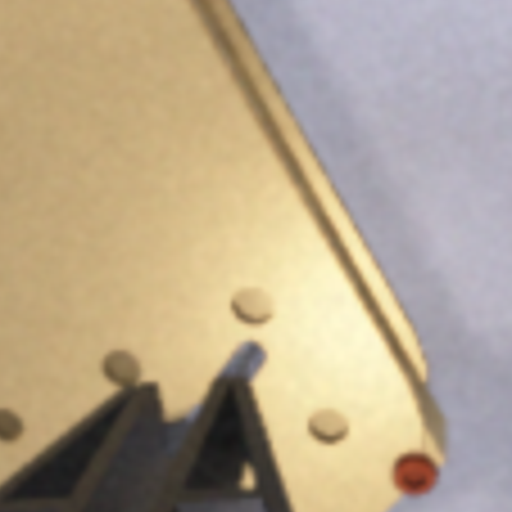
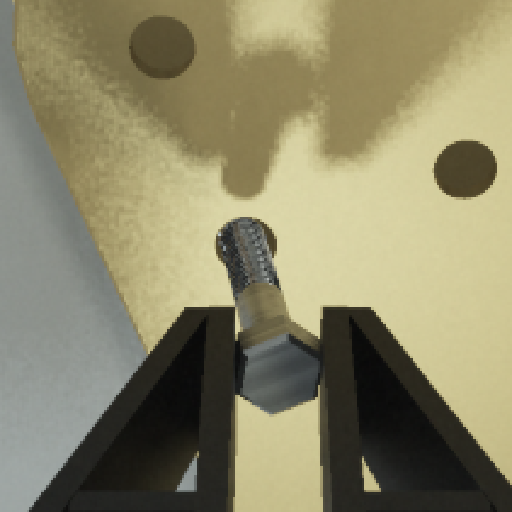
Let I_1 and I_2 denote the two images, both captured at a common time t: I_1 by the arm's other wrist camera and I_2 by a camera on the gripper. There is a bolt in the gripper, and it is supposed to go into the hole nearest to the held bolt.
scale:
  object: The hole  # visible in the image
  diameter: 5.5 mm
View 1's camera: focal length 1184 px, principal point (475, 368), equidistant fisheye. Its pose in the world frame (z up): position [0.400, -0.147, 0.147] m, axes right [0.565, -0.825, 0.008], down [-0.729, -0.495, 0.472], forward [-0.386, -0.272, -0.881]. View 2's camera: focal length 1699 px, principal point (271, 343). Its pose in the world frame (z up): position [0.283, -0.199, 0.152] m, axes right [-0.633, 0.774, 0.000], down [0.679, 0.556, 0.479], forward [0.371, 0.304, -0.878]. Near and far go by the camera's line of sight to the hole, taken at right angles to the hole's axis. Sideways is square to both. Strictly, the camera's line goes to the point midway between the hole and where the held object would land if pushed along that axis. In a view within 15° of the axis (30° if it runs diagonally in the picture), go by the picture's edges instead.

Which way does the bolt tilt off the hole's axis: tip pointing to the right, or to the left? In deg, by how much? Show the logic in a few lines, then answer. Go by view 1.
Tip at (252, 353)
10 mm back along its center line: (225, 391)
If it were straight, that would be at (238, 393)
The difference has a component of 12.4 px to the left
At about 8.76 px/mm, that's 12.4 / 8.76 = 1.4 mm
Its tail end leans asin(1.4 / 10) = 8° that way, so its tip points to the right
=> Right, 8 degrees
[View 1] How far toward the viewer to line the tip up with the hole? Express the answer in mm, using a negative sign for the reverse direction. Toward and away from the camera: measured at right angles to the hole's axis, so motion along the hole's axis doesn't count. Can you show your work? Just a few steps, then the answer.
View 1: tip at (252, 353), hole at (253, 306)
View 2: tip at (242, 237), hole at (245, 245)
Let g be the gap along the axis, d the offset away from view 1's camera, and s the offset to the right in view 1
s ≈ 1.8 mm
In view 1 it looks 5.4 mm out along the axis: 0.45 g + 0.89 d - 0.01 s = 5.4
In view 2 it looks -0.6 mm out along the axis: 0.43 g - 0.82 d - 0.39 s = -0.6
Solving: g = 6.0 mm, d = 3.0 mm
=> 3.0
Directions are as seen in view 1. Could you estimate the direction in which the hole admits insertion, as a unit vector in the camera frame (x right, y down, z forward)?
[-0.01, -0.47, 0.88]
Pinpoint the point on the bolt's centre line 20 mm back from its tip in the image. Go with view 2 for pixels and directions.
(276, 360)
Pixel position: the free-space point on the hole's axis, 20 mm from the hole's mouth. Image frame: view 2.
(242, 355)
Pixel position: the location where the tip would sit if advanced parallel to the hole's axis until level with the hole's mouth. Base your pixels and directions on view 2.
(243, 208)
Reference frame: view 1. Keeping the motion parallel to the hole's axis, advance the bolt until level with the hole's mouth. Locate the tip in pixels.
(259, 331)
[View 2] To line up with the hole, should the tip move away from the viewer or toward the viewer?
Away
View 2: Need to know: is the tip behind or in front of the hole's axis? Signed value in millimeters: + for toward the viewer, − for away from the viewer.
3.5
